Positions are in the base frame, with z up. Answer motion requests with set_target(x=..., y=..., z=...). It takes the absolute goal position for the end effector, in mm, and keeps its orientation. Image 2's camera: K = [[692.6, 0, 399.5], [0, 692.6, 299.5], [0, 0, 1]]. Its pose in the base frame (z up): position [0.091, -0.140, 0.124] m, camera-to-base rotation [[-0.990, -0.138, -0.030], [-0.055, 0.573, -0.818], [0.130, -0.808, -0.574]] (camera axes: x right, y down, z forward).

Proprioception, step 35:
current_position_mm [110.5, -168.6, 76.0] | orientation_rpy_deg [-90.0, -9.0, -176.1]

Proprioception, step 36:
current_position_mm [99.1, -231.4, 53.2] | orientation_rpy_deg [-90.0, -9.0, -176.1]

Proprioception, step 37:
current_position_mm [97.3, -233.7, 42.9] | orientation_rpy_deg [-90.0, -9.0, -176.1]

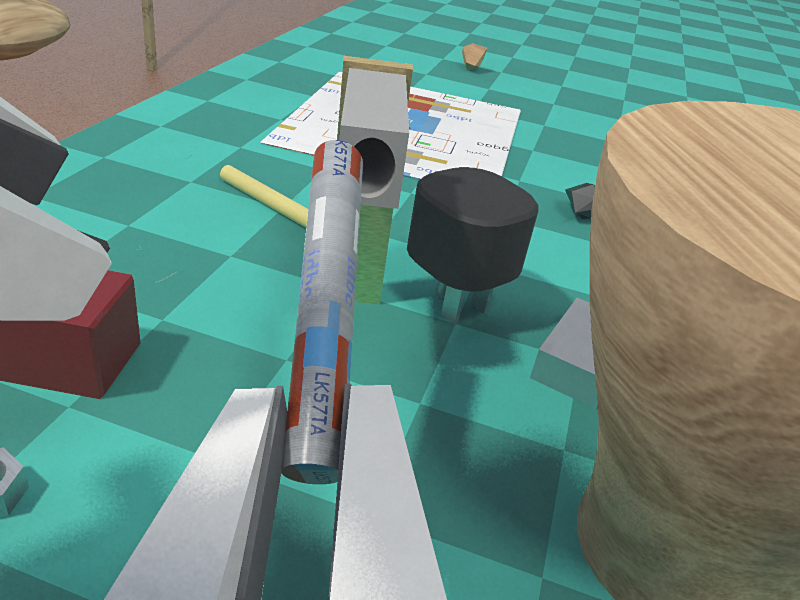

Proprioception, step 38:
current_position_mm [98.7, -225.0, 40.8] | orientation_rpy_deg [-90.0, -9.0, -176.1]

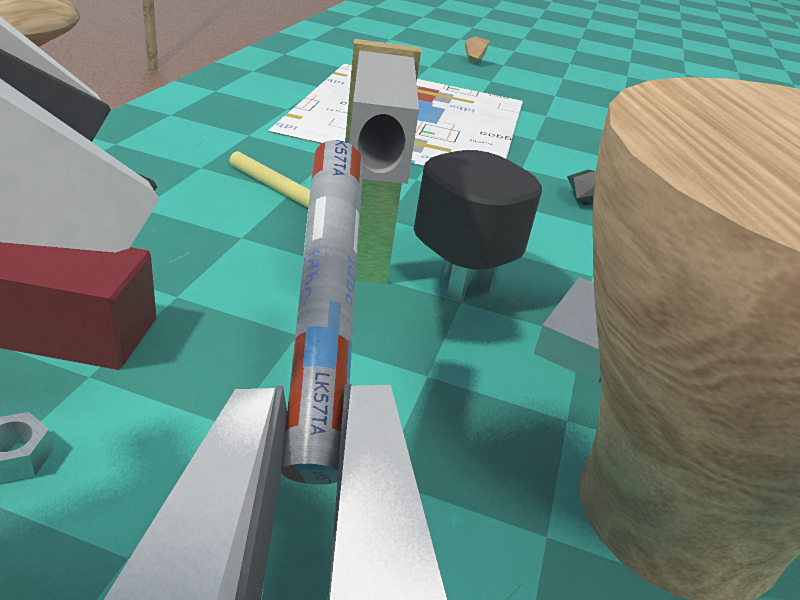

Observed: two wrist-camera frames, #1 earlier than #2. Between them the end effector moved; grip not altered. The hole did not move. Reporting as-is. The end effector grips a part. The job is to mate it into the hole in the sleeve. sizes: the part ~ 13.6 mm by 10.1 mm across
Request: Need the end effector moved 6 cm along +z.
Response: set_target(x=98.7, y=-225.0, z=100.8)
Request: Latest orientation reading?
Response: [-90.0, -9.0, -176.1]
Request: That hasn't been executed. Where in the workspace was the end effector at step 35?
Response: [110.5, -168.6, 76.0]
